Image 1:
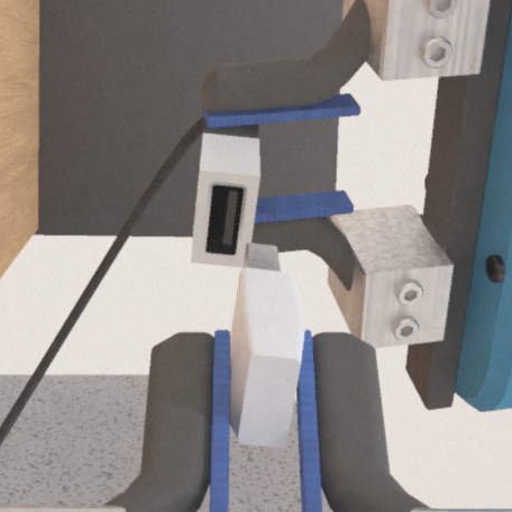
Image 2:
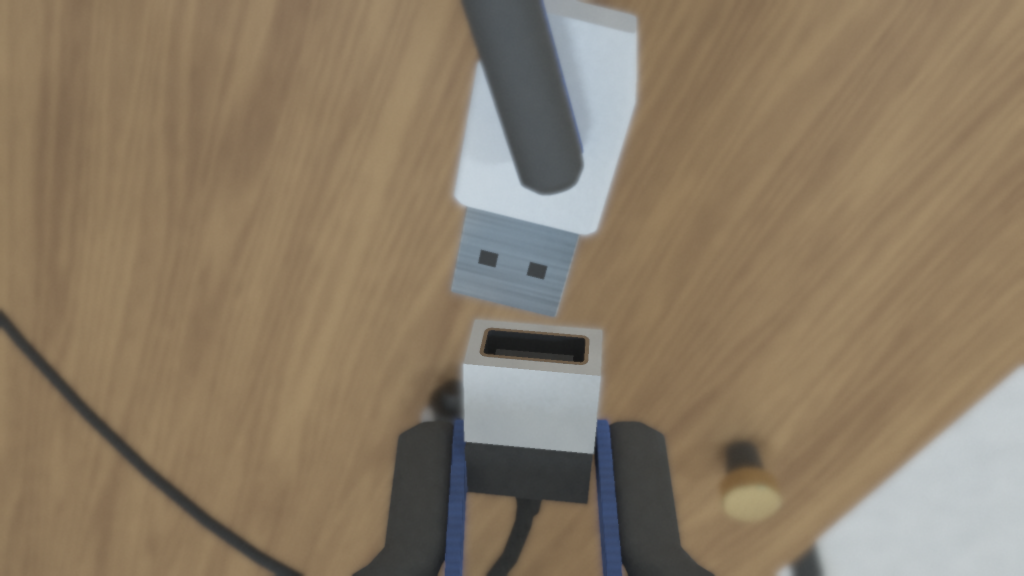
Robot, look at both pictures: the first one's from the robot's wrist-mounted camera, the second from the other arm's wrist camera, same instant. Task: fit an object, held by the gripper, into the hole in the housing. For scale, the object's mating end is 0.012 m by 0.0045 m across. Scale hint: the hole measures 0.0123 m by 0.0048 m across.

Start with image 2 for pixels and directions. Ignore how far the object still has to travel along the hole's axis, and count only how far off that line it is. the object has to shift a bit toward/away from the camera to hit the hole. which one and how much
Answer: away, 4.8 mm
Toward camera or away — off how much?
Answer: 4.8 mm toward the camera.
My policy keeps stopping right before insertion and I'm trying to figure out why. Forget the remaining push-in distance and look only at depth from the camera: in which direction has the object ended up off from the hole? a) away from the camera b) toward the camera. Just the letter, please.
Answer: b
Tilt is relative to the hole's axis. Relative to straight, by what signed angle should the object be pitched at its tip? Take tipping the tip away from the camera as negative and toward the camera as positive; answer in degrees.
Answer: +1.6°
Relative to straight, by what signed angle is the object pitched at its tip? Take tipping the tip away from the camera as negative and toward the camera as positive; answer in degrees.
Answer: -1.6°
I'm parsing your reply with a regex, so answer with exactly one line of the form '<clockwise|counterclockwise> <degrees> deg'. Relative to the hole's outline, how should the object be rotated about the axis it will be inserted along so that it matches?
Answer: counterclockwise 1.5 deg
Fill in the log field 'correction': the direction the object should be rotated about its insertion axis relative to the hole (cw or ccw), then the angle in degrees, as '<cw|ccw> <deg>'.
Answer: ccw 1.5
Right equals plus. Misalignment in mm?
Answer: -3.6 mm
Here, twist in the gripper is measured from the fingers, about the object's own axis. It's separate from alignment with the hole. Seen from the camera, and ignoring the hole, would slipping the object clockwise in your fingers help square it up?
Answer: No
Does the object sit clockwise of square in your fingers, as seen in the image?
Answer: Yes
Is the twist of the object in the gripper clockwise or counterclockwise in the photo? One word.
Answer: clockwise
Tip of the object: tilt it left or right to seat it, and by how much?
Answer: Right by 10.3°
